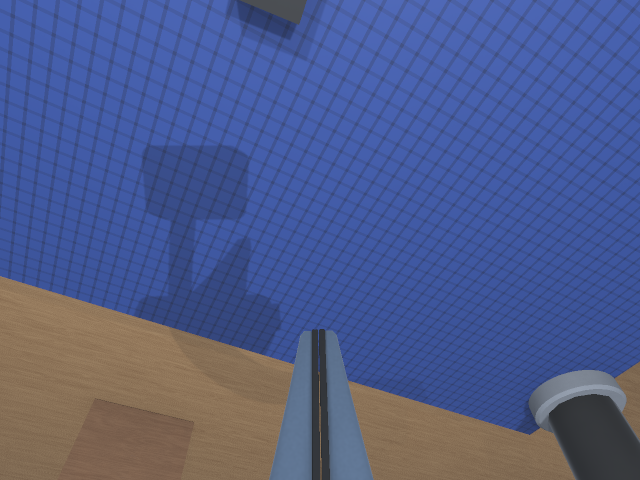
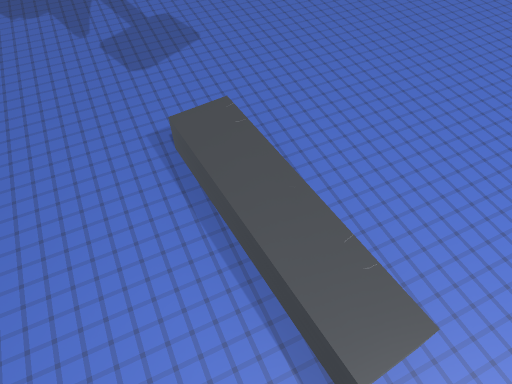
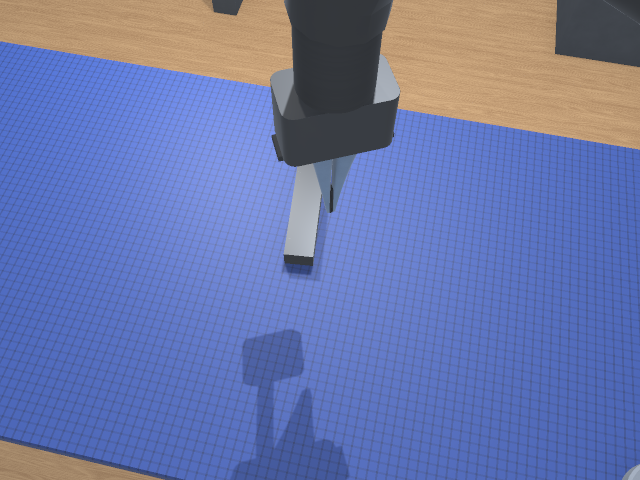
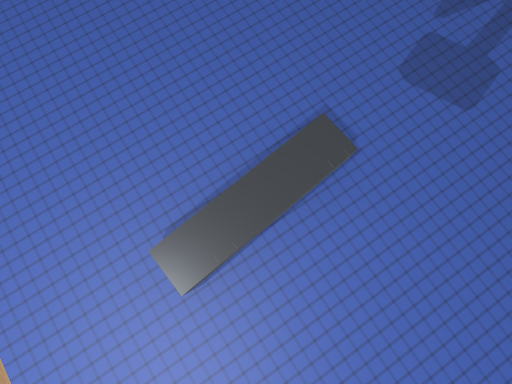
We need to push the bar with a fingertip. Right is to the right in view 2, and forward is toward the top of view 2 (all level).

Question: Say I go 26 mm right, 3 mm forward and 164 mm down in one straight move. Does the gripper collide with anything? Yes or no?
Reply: No
